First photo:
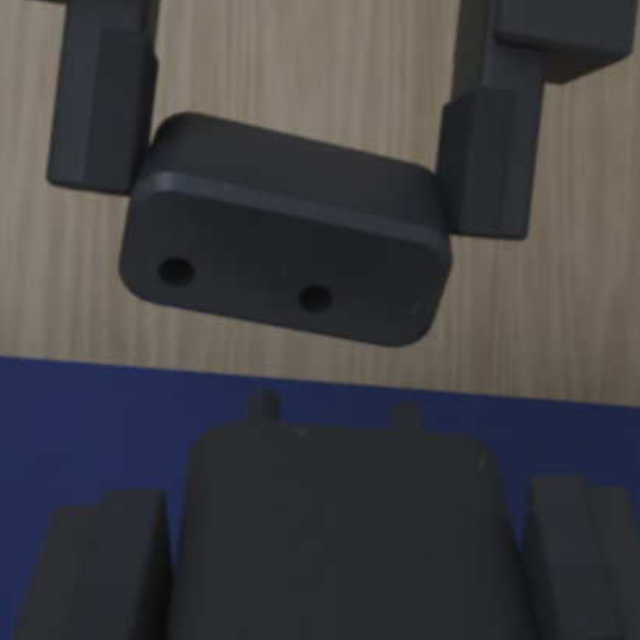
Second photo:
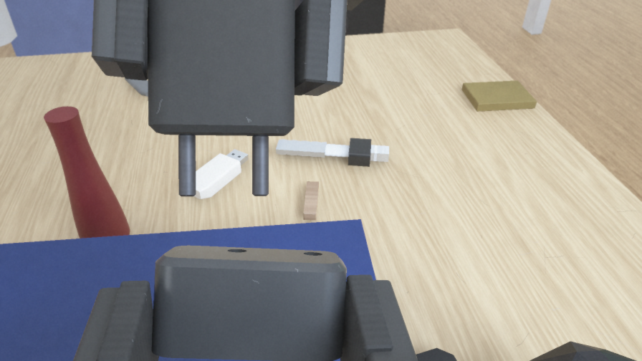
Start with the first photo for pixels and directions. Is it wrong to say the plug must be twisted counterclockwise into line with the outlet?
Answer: Yes
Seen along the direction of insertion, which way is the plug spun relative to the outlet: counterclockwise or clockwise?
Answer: It's spun counterclockwise.
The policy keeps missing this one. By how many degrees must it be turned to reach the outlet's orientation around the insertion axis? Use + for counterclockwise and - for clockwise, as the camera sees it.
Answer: -5°
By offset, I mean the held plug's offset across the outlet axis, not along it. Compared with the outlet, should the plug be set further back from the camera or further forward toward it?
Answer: Further forward
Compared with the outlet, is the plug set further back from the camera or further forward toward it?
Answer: Further back
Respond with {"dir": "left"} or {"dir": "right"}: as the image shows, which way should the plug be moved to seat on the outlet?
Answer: {"dir": "left"}
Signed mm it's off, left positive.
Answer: -13 mm
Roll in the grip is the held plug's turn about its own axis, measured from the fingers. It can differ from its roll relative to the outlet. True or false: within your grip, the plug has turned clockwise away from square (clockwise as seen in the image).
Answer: True
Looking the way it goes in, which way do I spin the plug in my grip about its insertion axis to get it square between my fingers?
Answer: Counterclockwise
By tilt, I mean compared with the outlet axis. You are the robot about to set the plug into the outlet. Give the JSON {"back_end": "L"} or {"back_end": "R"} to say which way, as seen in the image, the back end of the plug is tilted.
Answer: {"back_end": "R"}
